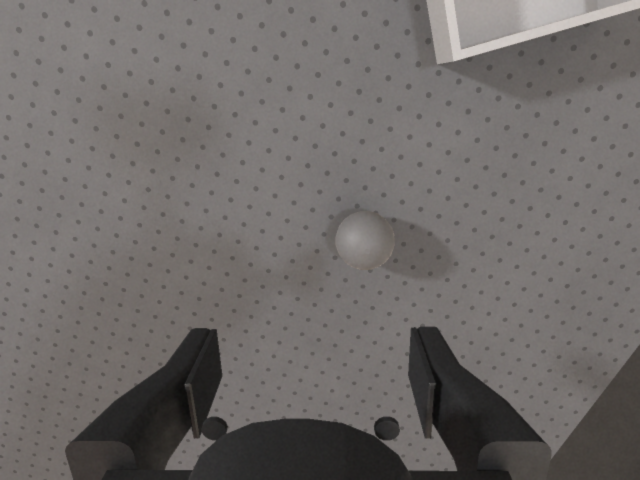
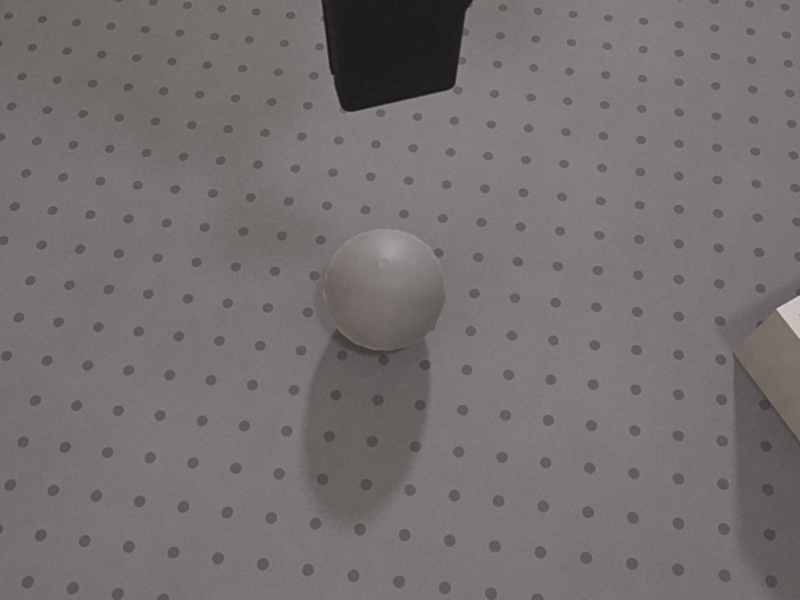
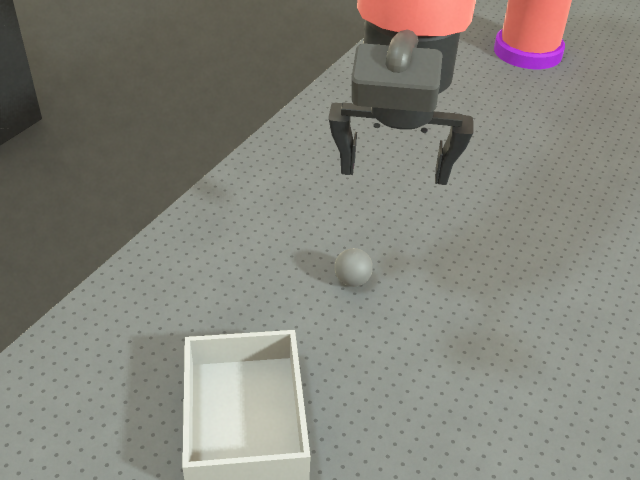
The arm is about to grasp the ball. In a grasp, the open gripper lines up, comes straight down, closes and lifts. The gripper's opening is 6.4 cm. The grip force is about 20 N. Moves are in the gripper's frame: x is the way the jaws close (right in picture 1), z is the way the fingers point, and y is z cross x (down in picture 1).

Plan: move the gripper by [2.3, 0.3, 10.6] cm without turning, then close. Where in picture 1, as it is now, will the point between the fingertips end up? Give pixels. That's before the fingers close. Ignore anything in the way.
[361, 246]

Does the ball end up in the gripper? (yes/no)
yes

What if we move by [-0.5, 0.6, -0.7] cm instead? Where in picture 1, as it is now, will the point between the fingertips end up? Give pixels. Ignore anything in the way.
[297, 379]

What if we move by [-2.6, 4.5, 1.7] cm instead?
[256, 419]

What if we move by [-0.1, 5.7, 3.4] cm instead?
[317, 414]

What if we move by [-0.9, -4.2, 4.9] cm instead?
[294, 195]
